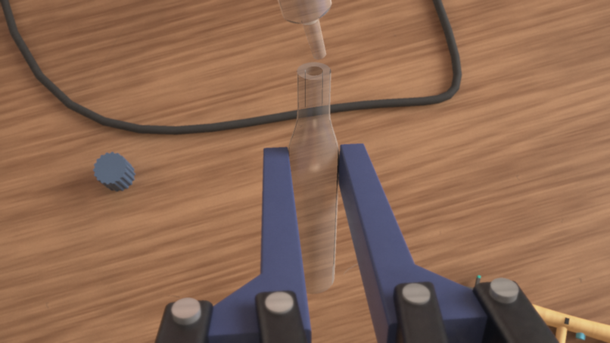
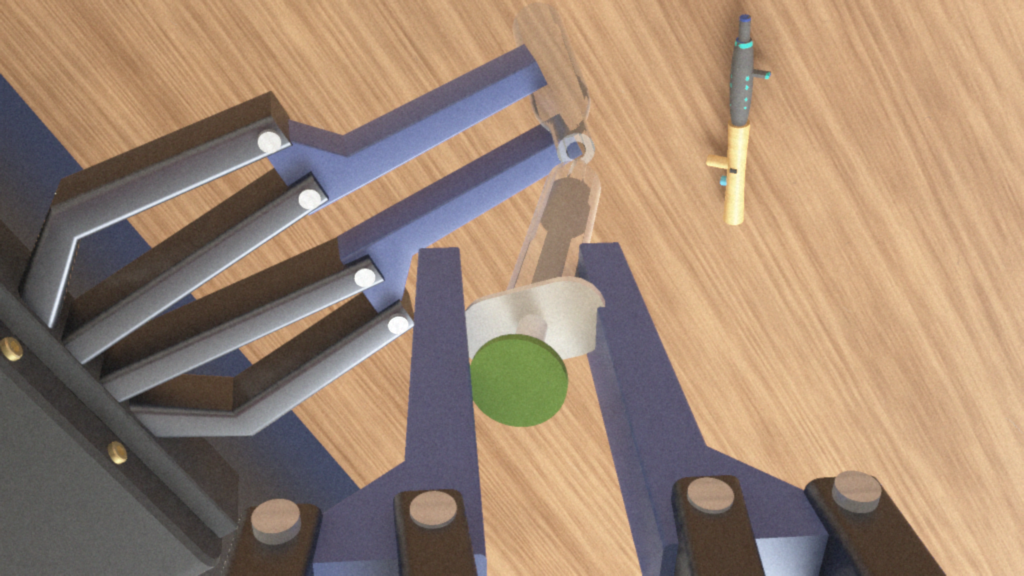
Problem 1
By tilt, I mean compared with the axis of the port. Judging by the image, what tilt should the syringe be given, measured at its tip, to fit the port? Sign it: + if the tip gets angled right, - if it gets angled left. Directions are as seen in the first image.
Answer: -13°
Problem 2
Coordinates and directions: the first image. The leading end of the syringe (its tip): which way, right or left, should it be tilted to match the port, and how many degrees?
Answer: Left, 13°
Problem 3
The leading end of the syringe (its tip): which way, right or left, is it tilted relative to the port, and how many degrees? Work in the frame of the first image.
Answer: Right, 13°
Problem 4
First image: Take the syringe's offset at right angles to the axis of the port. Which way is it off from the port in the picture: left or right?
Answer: Right
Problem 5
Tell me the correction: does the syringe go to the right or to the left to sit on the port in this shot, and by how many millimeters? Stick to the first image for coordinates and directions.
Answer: To the left, 1.2 millimeters
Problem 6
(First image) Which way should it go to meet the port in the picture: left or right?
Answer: Left
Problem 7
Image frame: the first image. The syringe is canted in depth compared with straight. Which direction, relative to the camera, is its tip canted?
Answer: Away from the camera
